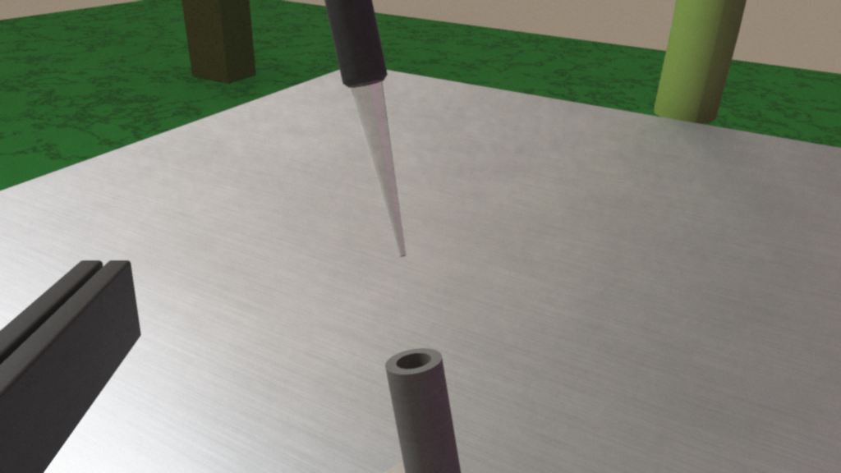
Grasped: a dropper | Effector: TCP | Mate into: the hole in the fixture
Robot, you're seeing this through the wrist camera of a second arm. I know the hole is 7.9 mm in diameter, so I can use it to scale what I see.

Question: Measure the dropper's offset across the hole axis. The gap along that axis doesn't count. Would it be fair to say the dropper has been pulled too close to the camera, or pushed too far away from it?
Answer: pushed
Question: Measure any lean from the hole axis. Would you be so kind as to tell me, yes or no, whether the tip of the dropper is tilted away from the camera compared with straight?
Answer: No
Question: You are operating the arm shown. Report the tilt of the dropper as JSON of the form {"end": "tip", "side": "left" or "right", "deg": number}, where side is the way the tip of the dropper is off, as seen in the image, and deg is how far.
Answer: {"end": "tip", "side": "right", "deg": 2.2}
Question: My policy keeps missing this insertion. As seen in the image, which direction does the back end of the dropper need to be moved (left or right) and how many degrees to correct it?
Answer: Right, 2.2 degrees
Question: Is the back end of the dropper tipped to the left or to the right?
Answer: left
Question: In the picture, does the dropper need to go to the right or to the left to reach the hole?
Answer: It needs to go to the left.
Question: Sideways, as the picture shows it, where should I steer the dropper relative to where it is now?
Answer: Further left
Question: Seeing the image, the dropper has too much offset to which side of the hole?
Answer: The right
